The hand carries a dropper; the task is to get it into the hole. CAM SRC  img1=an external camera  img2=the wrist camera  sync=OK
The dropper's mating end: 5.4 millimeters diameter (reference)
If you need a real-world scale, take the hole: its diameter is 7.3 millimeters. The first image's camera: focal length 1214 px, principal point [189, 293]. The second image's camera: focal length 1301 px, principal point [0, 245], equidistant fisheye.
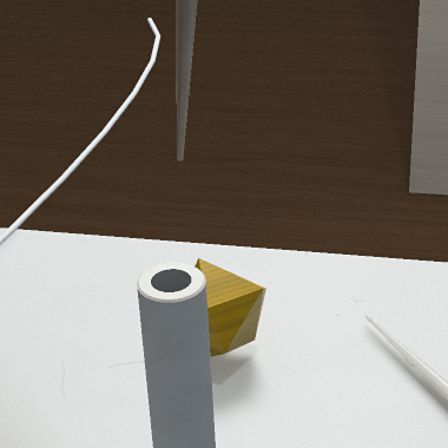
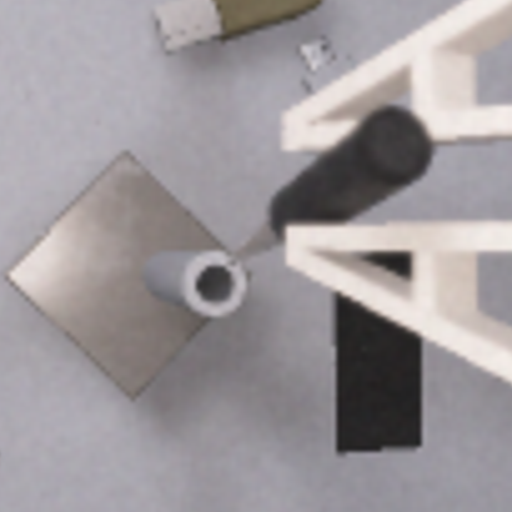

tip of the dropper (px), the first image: [179, 159]
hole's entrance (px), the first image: [171, 280]
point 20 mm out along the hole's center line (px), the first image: [163, 182]
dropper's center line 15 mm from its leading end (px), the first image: [183, 75]
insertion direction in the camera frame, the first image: [0.06, 0.81, 0.58]
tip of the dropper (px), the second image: [230, 263]
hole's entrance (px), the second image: [215, 284]
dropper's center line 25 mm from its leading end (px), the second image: [256, 244]
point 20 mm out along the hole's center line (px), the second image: [233, 287]
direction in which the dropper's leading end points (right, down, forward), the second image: [0.02, 0.12, 0.99]
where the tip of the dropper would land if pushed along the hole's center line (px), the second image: [210, 261]
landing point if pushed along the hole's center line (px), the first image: [187, 269]
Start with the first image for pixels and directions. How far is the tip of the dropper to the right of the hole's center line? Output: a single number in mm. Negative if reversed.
3.0
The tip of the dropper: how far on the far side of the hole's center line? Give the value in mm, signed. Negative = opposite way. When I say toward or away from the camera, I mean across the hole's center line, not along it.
3.0
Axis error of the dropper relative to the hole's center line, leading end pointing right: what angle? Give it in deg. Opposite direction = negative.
-5.9
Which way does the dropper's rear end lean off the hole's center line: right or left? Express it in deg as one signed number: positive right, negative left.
5.9
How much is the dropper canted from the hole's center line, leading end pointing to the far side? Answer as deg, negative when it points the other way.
-4.0
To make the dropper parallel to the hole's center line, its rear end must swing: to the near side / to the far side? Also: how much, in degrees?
4.0 degrees to the near side
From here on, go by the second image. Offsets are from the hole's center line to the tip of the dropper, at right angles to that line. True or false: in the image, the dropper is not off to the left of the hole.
False
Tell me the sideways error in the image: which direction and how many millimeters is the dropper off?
Left, 1.0 mm
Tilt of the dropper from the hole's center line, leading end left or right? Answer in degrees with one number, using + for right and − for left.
0.3
